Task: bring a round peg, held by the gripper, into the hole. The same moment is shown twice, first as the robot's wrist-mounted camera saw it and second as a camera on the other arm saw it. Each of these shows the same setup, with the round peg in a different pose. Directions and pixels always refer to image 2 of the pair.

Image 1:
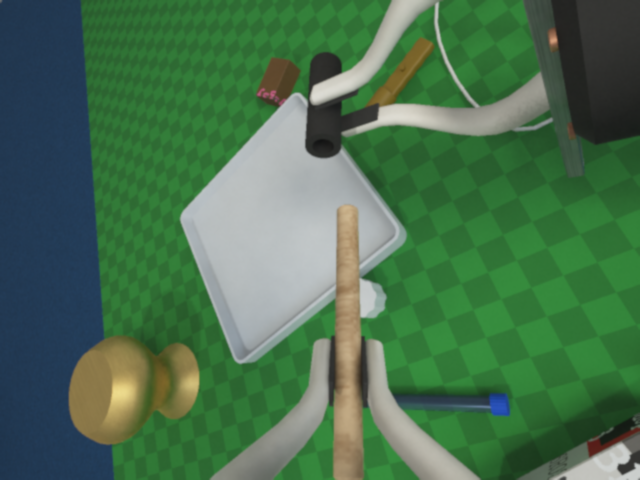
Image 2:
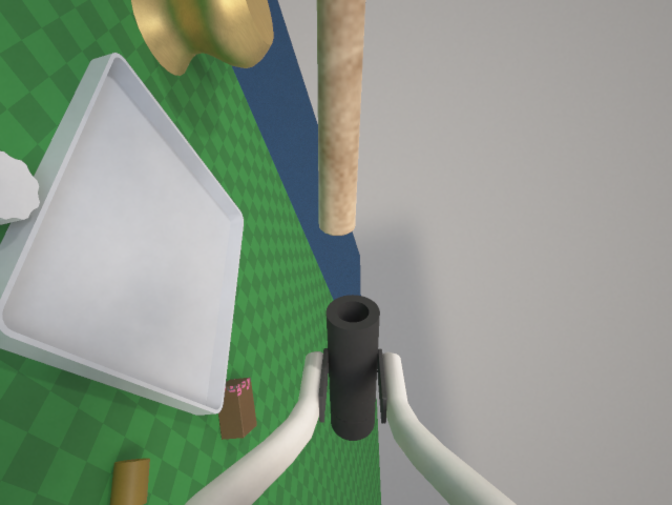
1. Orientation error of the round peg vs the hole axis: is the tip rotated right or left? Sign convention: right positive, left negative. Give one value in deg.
-2
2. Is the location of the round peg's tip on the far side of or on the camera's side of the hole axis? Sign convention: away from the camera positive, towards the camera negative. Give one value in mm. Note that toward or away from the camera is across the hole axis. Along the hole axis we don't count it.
-9
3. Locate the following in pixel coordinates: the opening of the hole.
(352, 311)
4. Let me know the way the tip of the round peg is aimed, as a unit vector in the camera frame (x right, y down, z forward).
[-0.01, 0.83, 0.55]

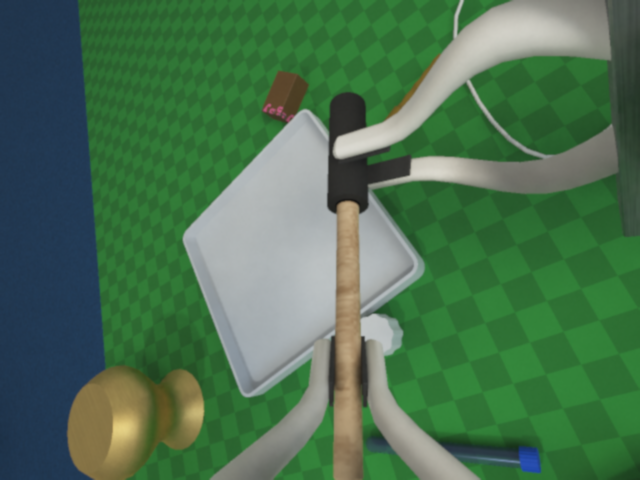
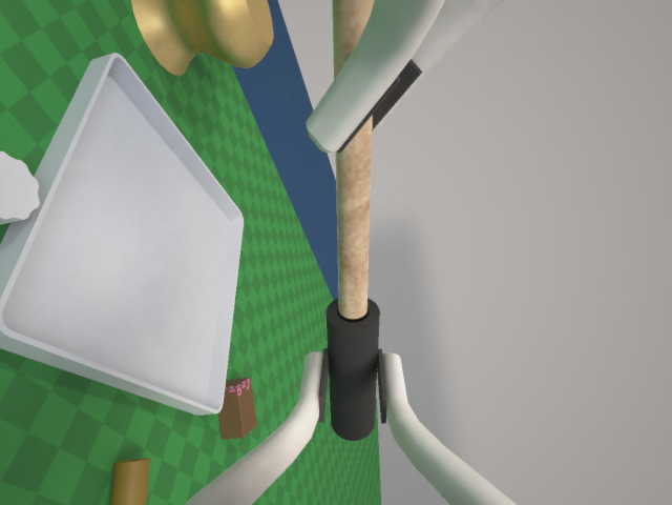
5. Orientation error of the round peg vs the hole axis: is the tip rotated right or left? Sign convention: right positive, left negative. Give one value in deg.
0
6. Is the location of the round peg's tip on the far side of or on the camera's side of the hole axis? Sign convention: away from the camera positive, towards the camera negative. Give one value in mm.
0
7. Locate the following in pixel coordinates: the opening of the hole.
(352, 311)
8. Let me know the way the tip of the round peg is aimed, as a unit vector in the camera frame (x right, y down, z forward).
[0.02, 0.85, 0.53]

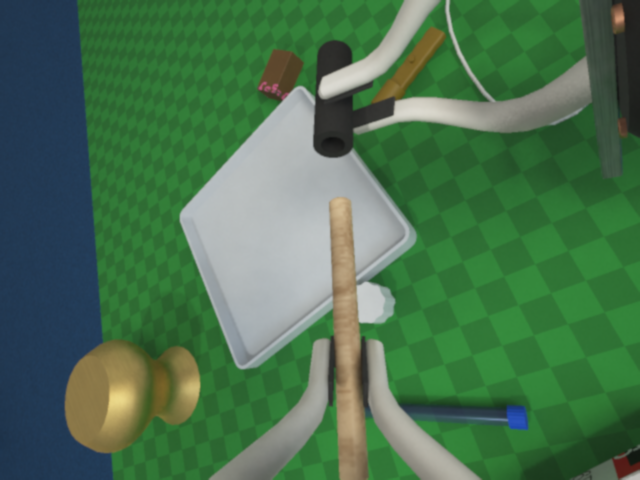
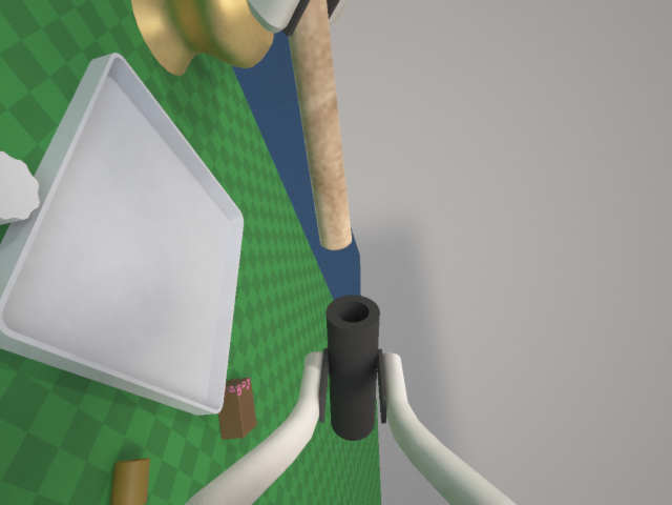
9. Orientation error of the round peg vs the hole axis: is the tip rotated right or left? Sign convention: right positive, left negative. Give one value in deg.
5
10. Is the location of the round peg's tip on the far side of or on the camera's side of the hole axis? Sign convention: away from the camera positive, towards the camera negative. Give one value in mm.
0
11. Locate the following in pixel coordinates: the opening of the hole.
(352, 311)
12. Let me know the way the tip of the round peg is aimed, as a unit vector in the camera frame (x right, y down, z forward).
[0.11, 0.84, 0.53]

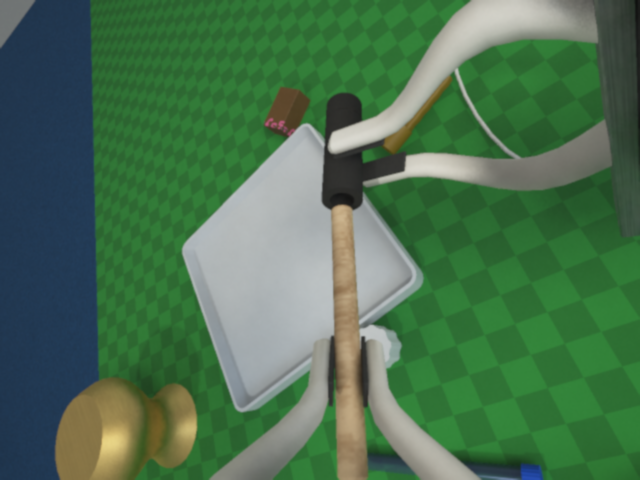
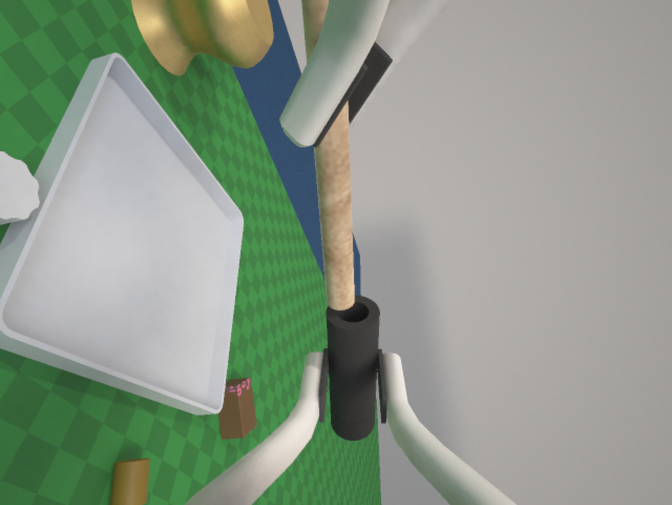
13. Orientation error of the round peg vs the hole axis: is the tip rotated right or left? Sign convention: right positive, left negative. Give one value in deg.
2
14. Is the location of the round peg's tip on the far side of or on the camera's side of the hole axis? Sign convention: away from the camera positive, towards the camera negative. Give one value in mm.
2
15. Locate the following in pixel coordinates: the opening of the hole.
(352, 311)
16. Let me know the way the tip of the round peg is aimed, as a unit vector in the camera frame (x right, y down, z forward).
[0.05, 0.82, 0.57]

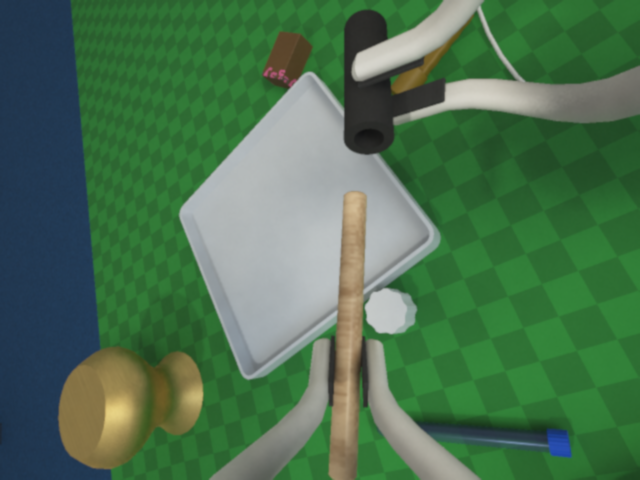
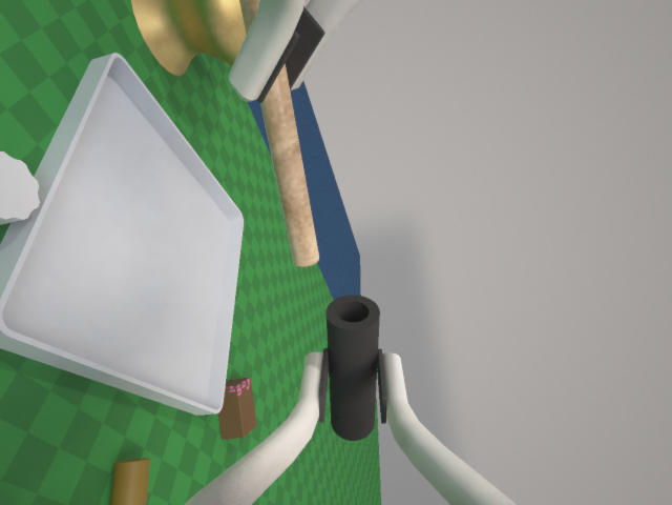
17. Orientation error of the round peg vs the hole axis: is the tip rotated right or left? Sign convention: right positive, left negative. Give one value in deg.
7
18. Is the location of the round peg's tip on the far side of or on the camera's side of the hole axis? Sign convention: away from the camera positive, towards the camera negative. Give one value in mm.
13
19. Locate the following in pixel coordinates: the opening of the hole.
(352, 311)
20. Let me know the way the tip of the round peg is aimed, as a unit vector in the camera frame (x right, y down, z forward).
[0.14, 0.90, 0.40]
